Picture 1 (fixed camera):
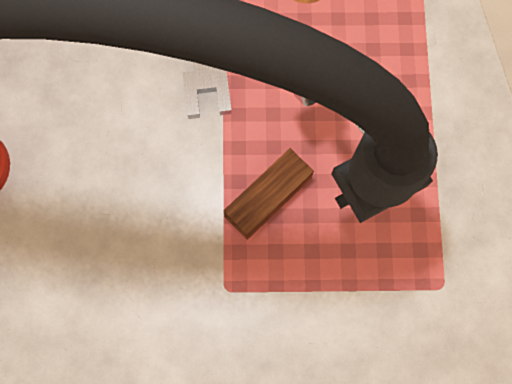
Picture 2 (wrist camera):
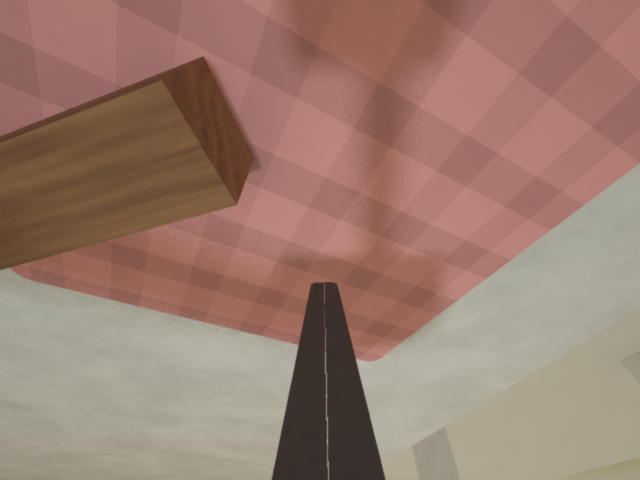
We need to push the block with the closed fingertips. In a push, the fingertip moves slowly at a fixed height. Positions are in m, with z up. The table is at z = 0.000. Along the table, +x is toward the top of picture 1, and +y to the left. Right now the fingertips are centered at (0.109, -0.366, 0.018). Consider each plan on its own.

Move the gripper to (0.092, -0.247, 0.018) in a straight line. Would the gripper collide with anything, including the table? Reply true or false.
true

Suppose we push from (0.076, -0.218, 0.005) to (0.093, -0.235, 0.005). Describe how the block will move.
It slides along with almost no turn.
